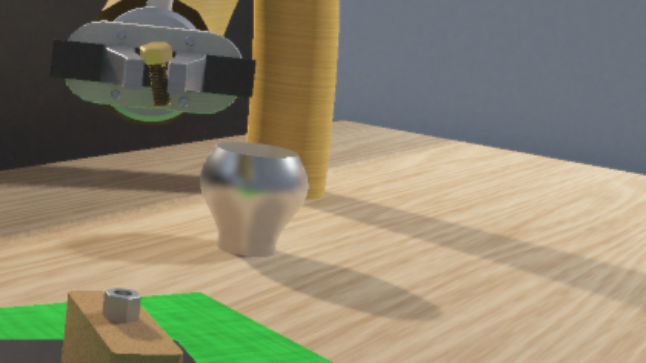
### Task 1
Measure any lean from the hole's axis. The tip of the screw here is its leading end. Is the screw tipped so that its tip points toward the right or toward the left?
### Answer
Its tip points toward the right.
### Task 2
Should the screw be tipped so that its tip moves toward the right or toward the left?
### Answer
Its tip should move toward the left.
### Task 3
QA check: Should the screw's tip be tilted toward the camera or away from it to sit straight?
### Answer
The tip should be tilted 10° toward the camera.
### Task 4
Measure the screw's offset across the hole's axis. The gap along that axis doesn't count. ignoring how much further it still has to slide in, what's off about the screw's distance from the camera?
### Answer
it's too far
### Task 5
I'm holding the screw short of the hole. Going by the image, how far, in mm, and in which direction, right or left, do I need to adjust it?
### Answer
8.6 mm, left
